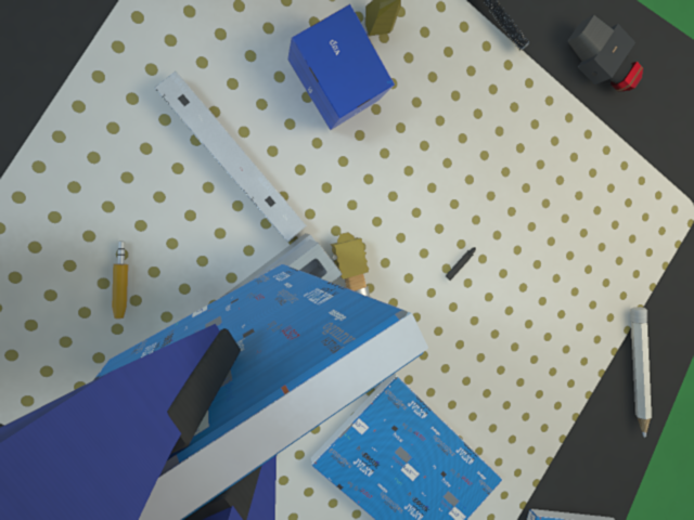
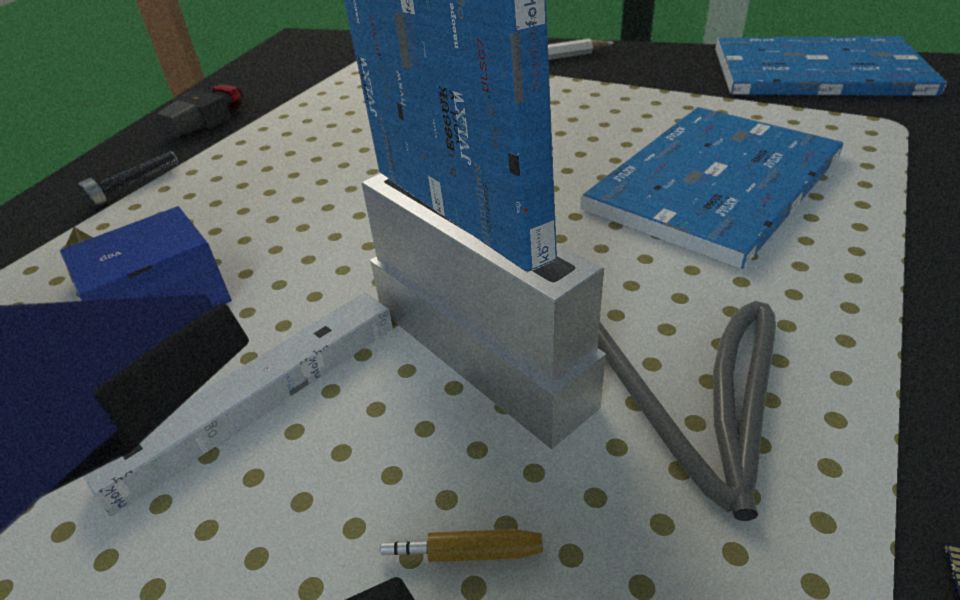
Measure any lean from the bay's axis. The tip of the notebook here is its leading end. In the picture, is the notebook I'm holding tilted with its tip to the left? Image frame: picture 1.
Yes

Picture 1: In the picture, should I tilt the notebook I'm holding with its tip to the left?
No

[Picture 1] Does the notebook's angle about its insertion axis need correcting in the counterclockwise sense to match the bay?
Yes.

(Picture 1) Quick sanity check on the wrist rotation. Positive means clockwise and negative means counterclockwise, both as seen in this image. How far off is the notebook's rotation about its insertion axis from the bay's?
10°

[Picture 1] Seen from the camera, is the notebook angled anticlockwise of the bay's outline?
No

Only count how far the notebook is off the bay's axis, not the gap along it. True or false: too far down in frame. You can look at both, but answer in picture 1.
False

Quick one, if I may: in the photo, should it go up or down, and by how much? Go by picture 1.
Down, 5 mm

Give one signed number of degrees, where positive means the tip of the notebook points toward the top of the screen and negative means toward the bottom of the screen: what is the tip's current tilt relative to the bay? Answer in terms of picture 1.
-2

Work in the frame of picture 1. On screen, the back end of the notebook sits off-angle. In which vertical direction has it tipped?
Up

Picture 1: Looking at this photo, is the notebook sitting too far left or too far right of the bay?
It's sitting too far left.

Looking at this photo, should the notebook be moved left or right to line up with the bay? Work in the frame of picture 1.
It should be moved right.
